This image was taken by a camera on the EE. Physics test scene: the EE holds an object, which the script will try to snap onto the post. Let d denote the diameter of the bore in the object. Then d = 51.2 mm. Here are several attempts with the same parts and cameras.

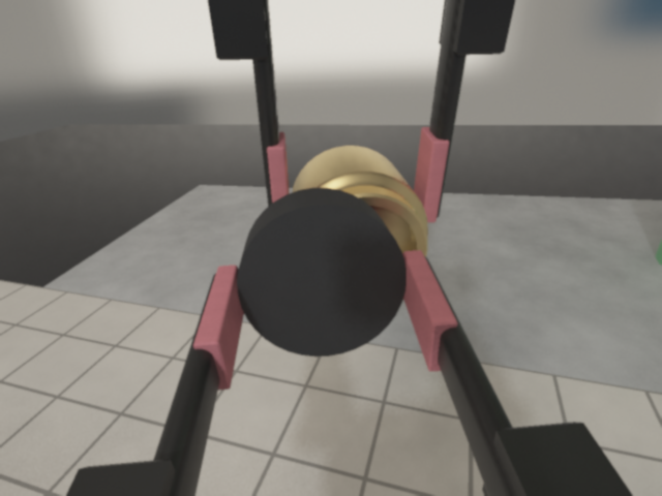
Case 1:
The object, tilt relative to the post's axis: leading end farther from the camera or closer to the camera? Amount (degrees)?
farther, 5°
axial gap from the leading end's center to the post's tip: 2.5 mm

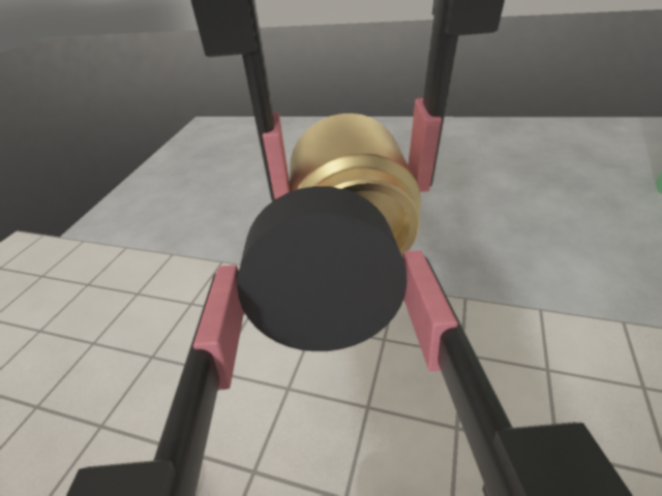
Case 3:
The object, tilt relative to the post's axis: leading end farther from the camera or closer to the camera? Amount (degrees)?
farther, 9°
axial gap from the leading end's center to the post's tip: 16.8 mm

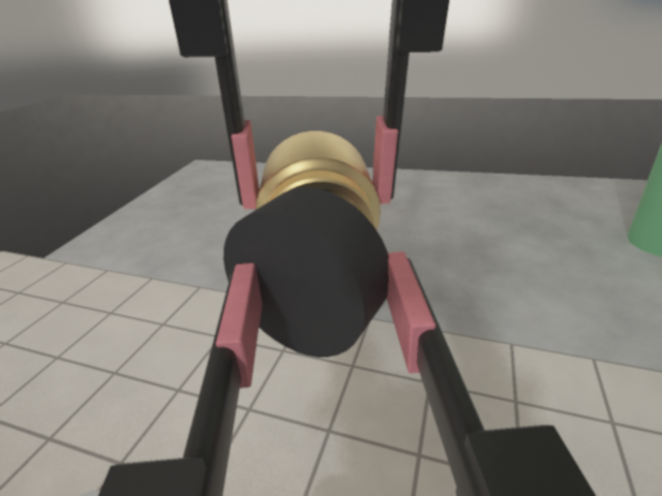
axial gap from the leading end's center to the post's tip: 27.1 mm

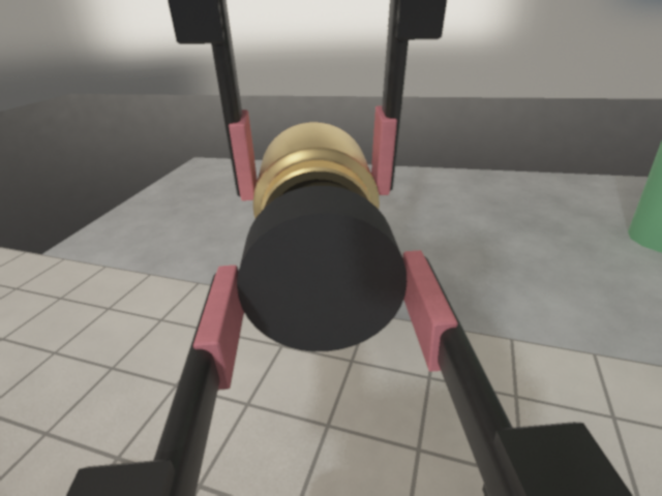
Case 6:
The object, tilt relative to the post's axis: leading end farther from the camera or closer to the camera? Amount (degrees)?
0°
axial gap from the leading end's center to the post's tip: 25.4 mm

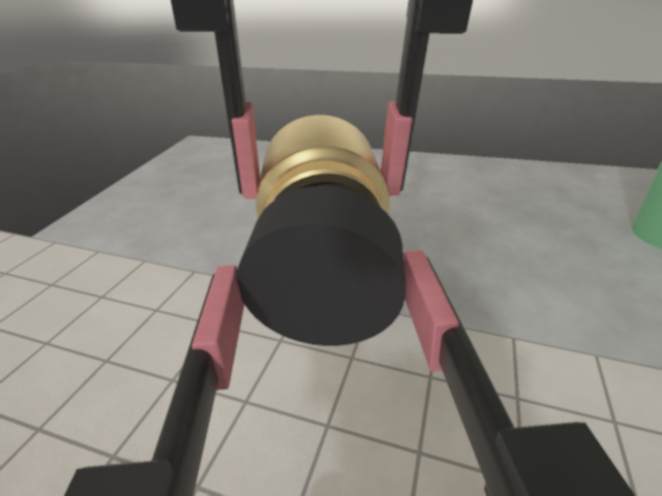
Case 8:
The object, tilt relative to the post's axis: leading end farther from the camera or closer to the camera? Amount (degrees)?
closer, 4°
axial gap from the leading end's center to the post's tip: 16.6 mm
